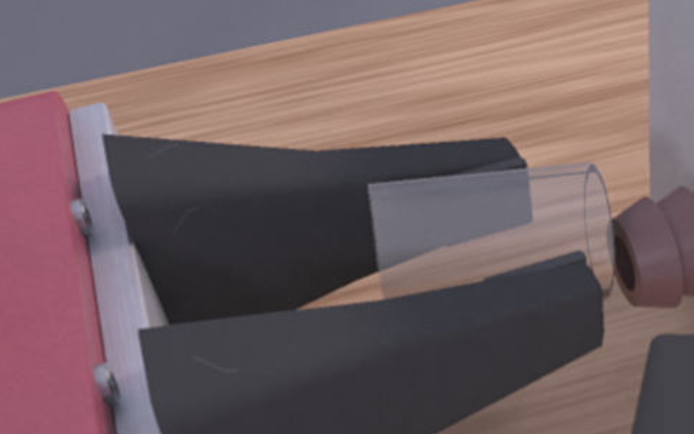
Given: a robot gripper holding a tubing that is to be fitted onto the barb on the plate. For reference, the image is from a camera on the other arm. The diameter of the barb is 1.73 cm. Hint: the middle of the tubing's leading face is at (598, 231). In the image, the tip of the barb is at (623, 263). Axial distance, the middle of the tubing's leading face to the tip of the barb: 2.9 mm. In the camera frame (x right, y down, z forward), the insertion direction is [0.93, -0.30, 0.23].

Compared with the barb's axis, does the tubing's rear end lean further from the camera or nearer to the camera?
Further
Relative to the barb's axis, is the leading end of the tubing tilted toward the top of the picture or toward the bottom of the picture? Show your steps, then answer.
Leading end at (598, 231)
30 mm back along its center line: (391, 255)
If it were straight, that would be at (400, 289)
The difference has a component of 36.0 px toward the top of the picture
At about 7.19 px/mm, that's 36.0 / 7.19 = 5.0 mm
Its rear end leans asin(5.0 / 30) = 10° that way, so its leading end points toward the bottom of the picture
=> Down
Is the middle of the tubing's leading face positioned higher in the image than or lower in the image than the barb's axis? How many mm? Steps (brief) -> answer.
Leading end at (598, 231), barb at (623, 263)
Gap along the axis ≈ 2.9 mm
Pushed straight on, it lands at (616, 226)
Its miss has a component of 37.2 px toward the top of the picture
Scale that way ≈ 6.82 px/mm
Offset = 37.2 / 6.82 = 5.5 mm
=> Higher, 5.5 mm
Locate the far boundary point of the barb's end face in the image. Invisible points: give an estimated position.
(611, 266)
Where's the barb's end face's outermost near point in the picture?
(636, 260)
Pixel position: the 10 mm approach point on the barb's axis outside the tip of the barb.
(561, 282)
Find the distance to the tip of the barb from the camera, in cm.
16.9 cm
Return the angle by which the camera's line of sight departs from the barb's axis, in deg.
73°
